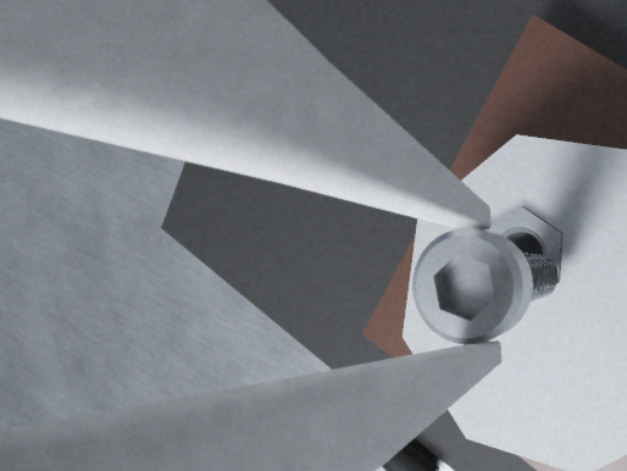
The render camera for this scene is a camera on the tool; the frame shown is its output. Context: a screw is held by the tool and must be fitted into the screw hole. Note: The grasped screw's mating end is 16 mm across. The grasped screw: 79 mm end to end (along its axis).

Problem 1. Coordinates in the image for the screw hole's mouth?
(519,255)
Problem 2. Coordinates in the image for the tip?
(536,277)
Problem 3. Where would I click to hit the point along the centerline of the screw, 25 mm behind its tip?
(520,279)
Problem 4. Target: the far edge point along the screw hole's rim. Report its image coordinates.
(497,260)
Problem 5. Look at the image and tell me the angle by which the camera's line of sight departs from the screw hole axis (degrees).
18°
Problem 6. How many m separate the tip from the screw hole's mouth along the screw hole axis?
0.0140 m
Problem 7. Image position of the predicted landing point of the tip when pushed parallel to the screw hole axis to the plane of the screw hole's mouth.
(547,274)
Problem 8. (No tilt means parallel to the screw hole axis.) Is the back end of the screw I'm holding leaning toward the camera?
Yes.
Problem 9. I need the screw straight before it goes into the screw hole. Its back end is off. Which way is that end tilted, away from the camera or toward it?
Toward the camera.
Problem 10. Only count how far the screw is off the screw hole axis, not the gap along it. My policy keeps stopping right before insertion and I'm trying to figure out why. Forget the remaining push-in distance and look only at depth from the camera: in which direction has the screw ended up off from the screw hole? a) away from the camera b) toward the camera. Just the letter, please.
b
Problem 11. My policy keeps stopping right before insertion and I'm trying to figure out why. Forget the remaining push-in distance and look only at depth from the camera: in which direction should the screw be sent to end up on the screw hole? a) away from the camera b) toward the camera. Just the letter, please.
a
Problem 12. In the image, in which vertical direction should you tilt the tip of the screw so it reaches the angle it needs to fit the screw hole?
Up
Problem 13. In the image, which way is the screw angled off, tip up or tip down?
Tip down
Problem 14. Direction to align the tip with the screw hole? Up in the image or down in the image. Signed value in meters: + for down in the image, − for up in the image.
-0.0087
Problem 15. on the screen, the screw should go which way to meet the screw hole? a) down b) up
b
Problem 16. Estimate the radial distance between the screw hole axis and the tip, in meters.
0.0127 m
